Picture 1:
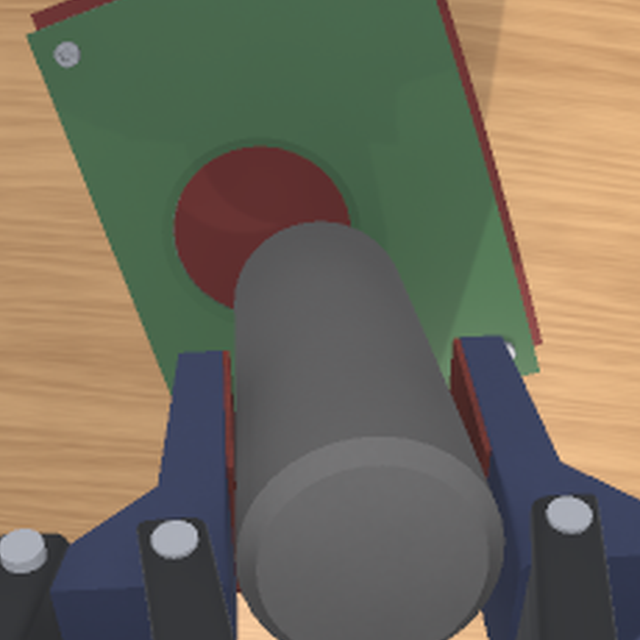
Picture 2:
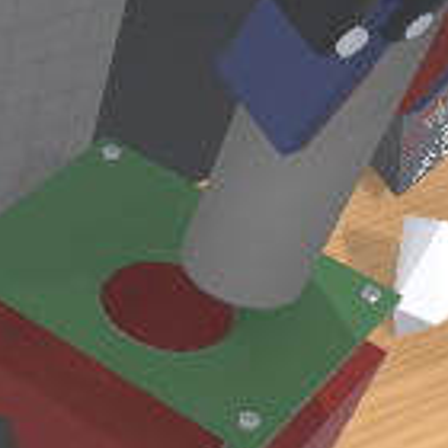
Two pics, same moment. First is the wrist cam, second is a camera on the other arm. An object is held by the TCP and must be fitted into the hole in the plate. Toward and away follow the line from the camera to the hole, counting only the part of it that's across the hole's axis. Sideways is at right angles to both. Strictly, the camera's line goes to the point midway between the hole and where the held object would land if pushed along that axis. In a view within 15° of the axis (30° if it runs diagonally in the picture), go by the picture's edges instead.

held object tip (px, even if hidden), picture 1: [318, 299]
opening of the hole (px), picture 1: [261, 235]
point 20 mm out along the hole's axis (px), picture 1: [253, 272]
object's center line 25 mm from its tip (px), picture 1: [330, 357]
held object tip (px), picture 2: [238, 273]
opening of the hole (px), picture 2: [168, 299]
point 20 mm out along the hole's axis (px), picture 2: [193, 228]
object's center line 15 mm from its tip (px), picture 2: [264, 216]
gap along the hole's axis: 9.8 mm
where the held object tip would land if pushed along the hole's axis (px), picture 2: [224, 307]
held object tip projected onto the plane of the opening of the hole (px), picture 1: [319, 279]
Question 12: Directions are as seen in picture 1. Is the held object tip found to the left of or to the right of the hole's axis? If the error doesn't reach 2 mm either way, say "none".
right
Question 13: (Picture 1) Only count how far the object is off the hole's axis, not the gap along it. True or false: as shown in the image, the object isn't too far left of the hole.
True
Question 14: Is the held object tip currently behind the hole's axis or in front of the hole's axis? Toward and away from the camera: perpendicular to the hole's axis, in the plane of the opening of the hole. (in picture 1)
behind
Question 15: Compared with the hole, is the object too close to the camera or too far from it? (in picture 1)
Too far
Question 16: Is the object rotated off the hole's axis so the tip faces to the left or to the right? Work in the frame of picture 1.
left
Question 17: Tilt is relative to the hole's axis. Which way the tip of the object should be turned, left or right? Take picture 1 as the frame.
It should be turned to the right.
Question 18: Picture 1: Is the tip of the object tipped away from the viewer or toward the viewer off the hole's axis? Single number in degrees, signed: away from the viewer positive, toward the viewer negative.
1
